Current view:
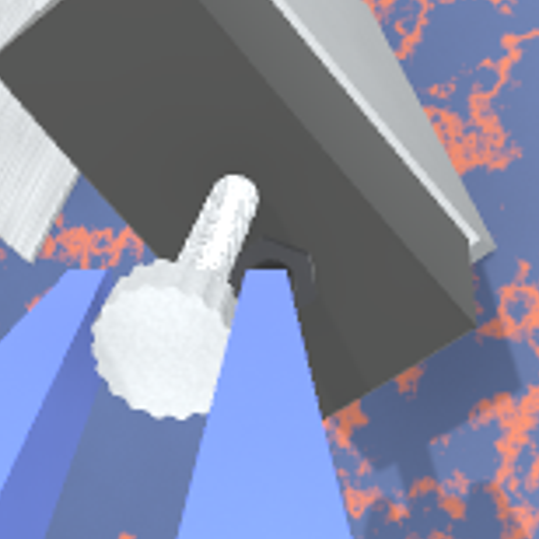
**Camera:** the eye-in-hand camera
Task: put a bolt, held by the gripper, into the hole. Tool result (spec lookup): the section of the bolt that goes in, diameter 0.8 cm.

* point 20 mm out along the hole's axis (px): (259, 343)

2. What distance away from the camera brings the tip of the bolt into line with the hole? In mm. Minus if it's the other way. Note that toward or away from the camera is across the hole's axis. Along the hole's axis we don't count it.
17

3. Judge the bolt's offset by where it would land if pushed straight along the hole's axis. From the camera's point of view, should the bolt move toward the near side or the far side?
Toward the far side.
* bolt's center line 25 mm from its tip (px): (208, 255)
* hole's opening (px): (271, 281)
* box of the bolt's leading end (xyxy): [213, 174, 258, 216]
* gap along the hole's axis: 3 mm
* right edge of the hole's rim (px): (295, 287)
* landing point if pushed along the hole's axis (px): (238, 187)

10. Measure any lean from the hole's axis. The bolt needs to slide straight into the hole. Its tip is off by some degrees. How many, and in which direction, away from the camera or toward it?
5 degrees, away from the camera.
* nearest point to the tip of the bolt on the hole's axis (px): (269, 290)
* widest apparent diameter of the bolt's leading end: 46 px
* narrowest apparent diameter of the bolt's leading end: 41 px
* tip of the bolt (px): (235, 195)
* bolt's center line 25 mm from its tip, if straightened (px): (213, 269)
